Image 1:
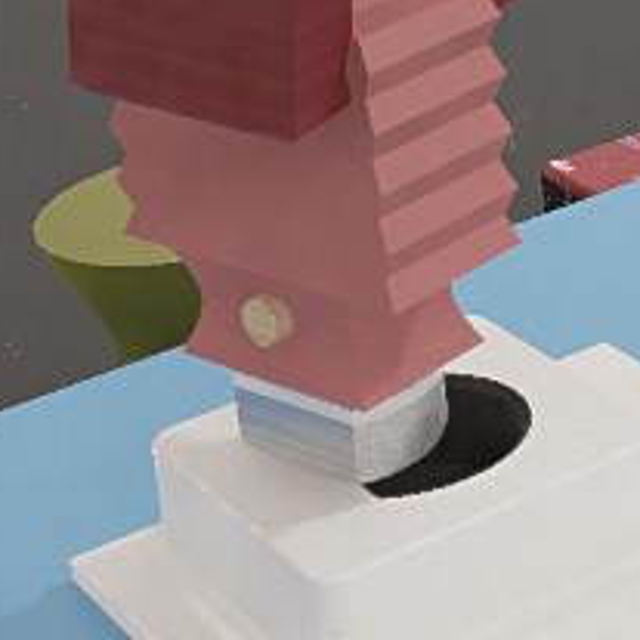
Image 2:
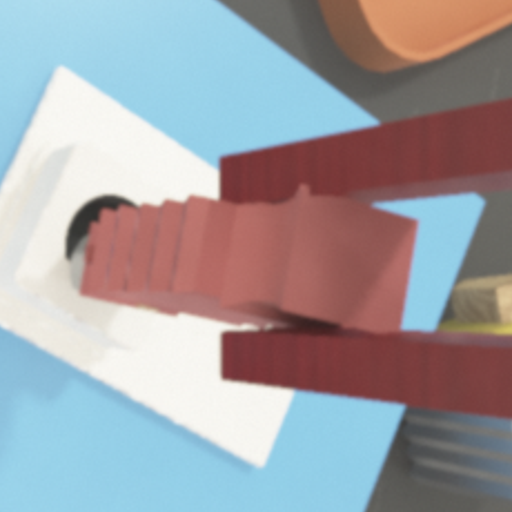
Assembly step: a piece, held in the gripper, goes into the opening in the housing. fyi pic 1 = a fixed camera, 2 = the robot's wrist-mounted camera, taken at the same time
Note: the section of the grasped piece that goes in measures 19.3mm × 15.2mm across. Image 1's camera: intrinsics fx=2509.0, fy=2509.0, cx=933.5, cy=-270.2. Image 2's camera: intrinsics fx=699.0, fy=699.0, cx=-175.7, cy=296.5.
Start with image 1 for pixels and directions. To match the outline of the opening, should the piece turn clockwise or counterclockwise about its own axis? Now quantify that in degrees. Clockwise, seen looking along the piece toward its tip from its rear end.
16° clockwise
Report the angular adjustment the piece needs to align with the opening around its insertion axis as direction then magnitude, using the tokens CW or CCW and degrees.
CW 16
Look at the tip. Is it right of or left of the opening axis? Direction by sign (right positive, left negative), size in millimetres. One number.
-5.7
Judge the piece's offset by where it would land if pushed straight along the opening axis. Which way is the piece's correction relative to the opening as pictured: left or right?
Right
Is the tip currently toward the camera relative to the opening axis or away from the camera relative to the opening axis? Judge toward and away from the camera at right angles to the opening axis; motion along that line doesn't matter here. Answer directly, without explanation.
Toward
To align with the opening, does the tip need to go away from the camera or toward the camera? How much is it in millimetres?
2.9 mm away
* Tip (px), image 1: (344, 438)
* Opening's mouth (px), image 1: (405, 433)
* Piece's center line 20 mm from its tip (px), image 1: (320, 241)
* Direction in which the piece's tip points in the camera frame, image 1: [0.05, 0.97, 0.23]
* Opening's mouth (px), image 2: (111, 246)
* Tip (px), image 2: (106, 272)
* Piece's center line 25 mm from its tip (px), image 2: (191, 269)
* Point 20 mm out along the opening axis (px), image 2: (176, 241)
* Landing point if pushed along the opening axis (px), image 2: (100, 272)
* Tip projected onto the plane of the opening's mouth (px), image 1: (346, 458)
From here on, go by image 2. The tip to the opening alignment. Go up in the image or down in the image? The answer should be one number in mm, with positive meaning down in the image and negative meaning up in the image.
-5.6
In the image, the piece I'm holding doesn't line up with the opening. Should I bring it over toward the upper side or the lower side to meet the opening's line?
upper
